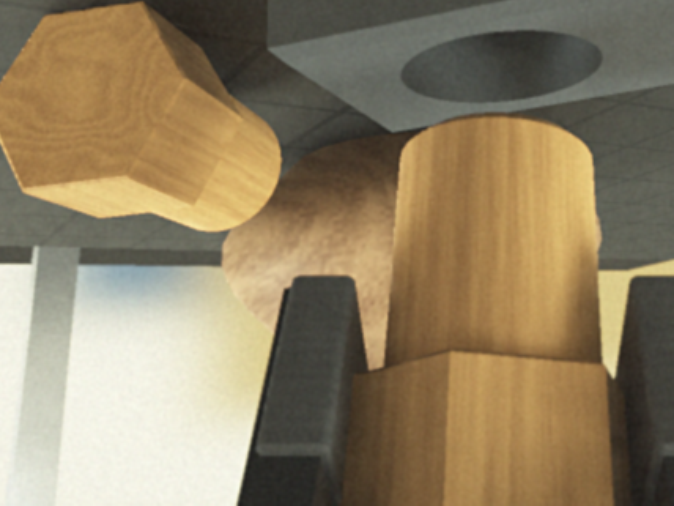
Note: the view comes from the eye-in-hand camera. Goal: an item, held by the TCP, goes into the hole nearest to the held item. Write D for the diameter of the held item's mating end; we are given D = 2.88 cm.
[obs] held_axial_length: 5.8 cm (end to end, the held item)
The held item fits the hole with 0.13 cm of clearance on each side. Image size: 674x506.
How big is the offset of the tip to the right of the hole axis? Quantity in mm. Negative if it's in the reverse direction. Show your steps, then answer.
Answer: Tip at (496, 152), hole at (501, 70)
Gap along the axis ≈ 12.4 mm
Pushed straight in, it lands at (489, 76)
Its miss has a component of 12.9 px left
Scale that way ≈ 6.38 px/mm
Offset = 12.9 / 6.38 = 2.0 mm
=> -2.0
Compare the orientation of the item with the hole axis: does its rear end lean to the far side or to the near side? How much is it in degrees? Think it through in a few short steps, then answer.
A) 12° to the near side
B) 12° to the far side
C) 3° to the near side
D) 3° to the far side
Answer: If it were straight, the item would be seen about 75° from end-on
It's seen about 63° from end-on
Its rear end leans 75 - 63 = 12° to the near side, so its tip points to the far side
=> A
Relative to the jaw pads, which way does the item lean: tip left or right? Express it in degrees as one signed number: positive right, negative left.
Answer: 1
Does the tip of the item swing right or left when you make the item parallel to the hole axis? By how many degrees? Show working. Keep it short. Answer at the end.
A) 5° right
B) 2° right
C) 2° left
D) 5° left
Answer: Tip at (496, 152)
30 mm back along its center line: (493, 356)
If it were straight, that would be at (515, 362)
The difference has a component of 20.8 px left
At about 7.37 px/mm, that's 20.8 / 7.37 = 2.8 mm
Its rear end leans asin(2.8 / 30) = 5° that way, so its tip points right
=> D
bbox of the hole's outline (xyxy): [400, 30, 602, 102]
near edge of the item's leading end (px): (493, 112)
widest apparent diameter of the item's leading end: 163 px
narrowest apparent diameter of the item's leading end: 74 px
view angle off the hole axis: 70°
